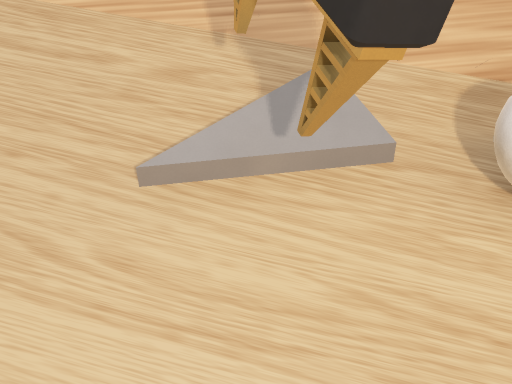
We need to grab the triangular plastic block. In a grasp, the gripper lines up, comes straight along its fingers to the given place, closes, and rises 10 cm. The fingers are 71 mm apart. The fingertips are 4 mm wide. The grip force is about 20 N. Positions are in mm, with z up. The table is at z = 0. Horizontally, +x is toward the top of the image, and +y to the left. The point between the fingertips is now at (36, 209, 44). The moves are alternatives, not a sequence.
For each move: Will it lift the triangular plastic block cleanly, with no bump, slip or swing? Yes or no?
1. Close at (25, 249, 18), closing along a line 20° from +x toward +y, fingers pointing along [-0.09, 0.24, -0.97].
No
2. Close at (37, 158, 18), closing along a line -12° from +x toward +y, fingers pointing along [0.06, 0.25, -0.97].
No
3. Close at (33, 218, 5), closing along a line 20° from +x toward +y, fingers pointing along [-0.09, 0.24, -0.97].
Yes
